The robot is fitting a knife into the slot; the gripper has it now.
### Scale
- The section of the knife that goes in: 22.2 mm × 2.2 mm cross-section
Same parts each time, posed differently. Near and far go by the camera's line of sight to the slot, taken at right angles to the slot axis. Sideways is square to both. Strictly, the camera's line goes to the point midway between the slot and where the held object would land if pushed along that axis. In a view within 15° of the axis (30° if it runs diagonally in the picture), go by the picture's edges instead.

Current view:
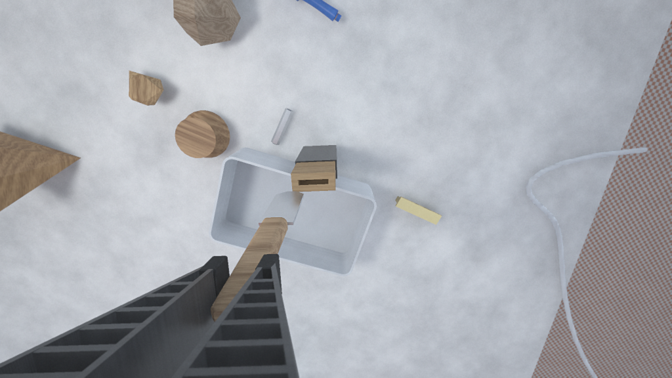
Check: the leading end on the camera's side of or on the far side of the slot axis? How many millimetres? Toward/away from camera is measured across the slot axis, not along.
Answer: Far side, 13.5 mm
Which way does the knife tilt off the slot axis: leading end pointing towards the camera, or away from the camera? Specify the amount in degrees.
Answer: Towards, 2°
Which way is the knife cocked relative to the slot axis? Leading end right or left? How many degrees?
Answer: Right, 1°

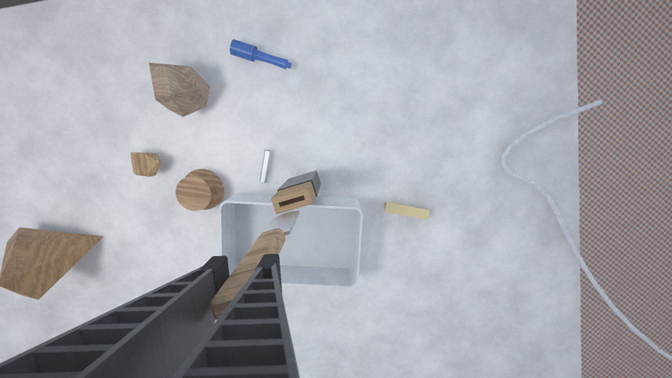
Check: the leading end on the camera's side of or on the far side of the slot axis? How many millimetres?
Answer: Far side, 2.5 mm
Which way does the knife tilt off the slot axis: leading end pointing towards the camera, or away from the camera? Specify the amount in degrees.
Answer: 0°
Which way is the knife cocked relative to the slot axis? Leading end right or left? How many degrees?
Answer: 0°

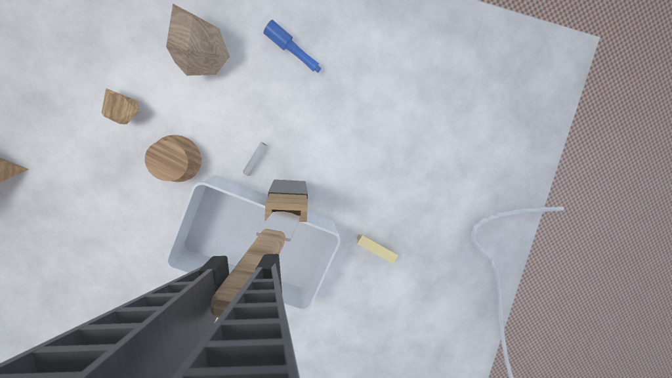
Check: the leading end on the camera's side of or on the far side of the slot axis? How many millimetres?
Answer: Camera's side, 1.6 mm
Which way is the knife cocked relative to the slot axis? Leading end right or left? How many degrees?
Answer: Right, 7°

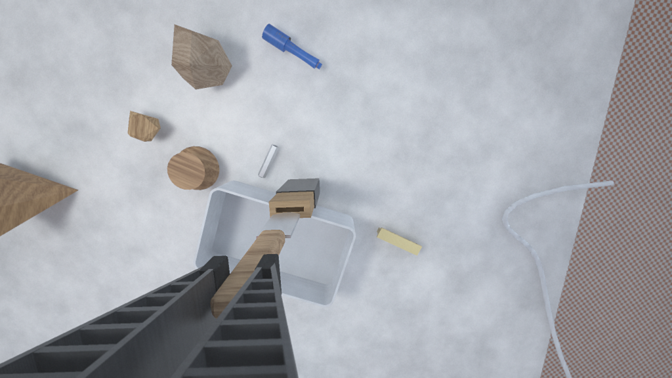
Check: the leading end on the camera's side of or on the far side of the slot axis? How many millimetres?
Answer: 0.0 mm
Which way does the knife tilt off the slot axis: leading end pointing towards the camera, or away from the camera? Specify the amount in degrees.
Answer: 0°
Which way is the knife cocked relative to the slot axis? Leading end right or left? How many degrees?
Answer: 0°

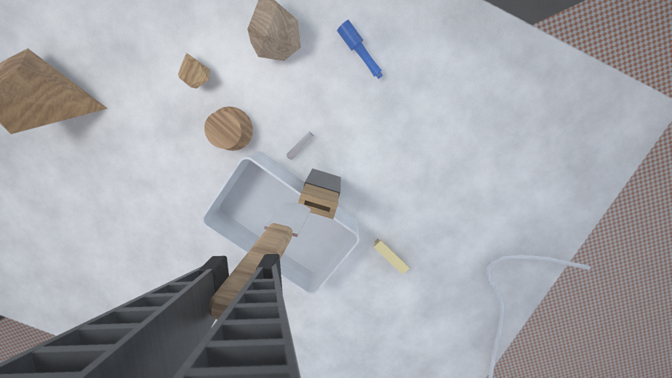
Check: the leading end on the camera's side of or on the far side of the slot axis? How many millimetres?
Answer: Camera's side, 5.3 mm
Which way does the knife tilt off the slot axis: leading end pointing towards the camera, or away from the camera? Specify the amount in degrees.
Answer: Towards, 2°
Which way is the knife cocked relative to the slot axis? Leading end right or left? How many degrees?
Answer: Right, 3°

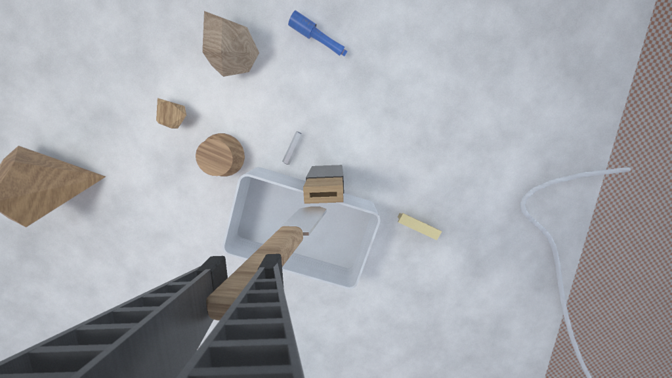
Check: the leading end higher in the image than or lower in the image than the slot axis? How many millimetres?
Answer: Lower, 4.4 mm
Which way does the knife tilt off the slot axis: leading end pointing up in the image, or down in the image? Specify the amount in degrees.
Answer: Up, 1°
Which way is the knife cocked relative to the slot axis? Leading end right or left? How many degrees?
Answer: Right, 11°

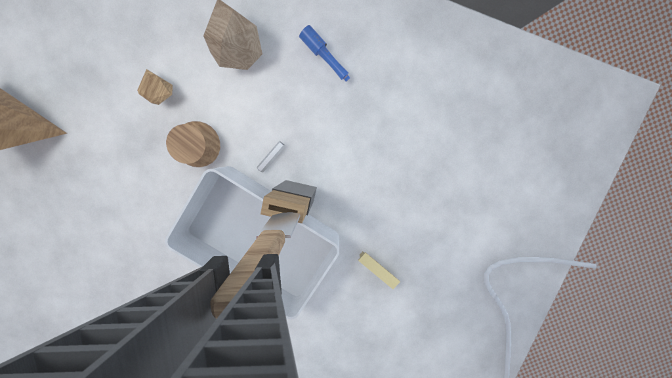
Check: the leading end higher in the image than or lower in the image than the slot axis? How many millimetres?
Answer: Lower, 2.4 mm
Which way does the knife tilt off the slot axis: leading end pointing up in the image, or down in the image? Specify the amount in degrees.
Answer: Up, 3°
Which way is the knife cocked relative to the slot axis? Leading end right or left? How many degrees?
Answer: 0°

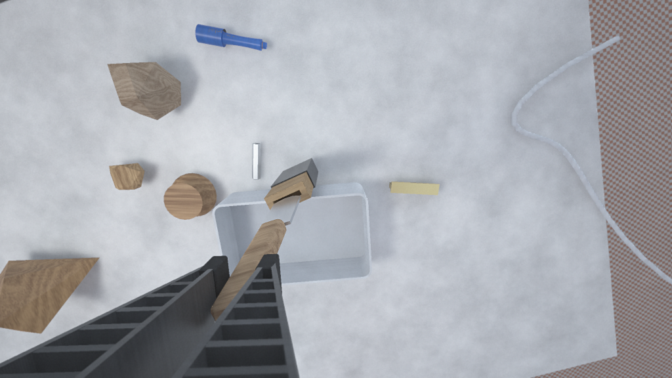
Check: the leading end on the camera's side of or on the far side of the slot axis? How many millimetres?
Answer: Camera's side, 1.7 mm
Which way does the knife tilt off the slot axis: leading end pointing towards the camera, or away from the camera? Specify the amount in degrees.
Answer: Towards, 4°
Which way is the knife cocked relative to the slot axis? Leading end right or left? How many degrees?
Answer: 0°
